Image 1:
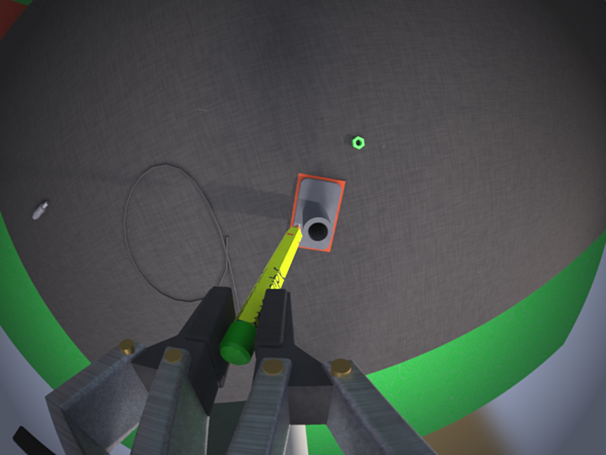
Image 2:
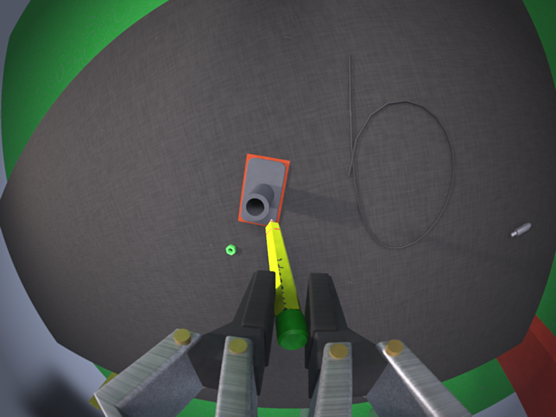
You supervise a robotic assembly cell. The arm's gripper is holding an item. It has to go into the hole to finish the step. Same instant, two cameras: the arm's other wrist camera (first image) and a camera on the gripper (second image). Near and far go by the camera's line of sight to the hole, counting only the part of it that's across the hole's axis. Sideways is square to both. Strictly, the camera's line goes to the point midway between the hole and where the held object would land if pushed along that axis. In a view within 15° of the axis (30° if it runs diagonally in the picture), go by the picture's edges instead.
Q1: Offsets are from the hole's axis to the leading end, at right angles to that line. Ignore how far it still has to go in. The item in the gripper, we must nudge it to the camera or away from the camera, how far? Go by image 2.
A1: To the camera, 1 mm.
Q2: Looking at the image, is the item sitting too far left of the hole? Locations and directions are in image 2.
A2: No
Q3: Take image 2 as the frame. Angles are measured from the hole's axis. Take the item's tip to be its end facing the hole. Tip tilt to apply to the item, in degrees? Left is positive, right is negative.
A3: -9°
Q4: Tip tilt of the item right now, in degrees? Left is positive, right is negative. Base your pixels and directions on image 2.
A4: +9°
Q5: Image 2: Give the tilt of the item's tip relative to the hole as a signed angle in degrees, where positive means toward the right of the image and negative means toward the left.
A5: -9°
